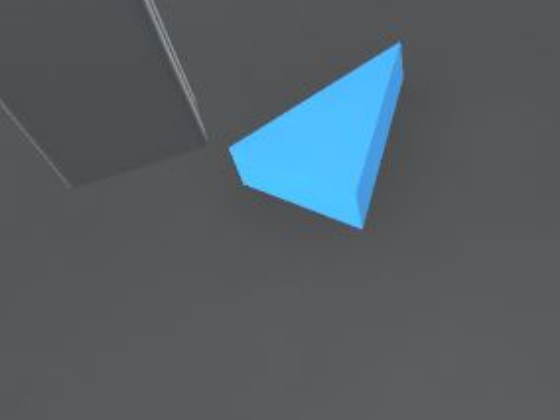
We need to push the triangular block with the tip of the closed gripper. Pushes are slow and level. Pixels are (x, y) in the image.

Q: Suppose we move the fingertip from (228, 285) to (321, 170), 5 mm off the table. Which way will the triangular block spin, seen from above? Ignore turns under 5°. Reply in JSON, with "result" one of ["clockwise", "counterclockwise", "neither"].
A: {"result": "neither"}
